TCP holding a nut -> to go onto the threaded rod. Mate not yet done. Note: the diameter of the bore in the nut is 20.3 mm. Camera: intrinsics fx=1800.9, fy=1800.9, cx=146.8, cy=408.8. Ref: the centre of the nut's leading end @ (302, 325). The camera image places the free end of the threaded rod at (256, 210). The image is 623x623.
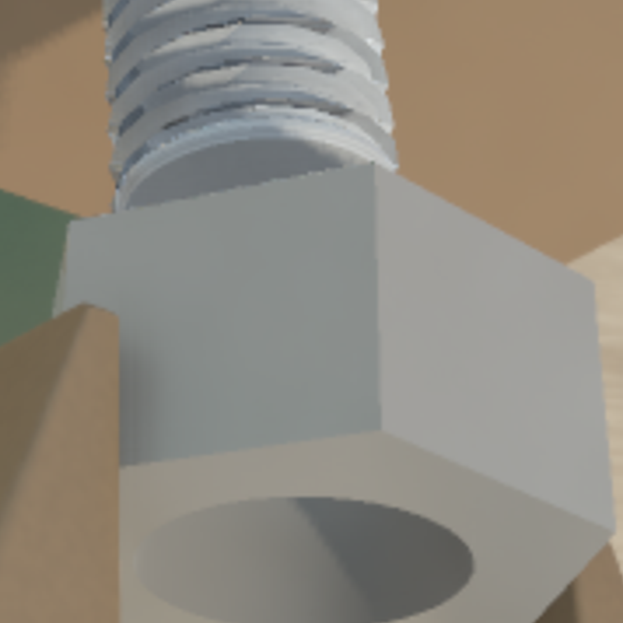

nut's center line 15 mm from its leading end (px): (302, 538)
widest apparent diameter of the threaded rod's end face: 267 px
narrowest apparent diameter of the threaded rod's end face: 135 px
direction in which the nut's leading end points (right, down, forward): [0.04, -0.88, 0.47]
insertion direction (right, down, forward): [-0.05, -0.91, 0.41]
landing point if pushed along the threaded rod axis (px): (288, 189)
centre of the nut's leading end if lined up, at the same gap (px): (269, 344)

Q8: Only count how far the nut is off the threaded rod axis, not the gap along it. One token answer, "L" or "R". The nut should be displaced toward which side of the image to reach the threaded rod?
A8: L

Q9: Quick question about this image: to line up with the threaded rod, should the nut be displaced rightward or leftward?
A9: It should be displaced leftward.

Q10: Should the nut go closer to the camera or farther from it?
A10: Farther

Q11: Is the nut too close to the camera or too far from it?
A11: Too close

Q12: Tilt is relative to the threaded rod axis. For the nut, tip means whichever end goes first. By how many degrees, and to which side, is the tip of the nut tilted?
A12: 5° to the right

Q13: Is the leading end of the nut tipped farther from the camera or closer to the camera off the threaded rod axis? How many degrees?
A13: farther, 4°

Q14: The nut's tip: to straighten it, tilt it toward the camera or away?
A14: Toward, by 4°.
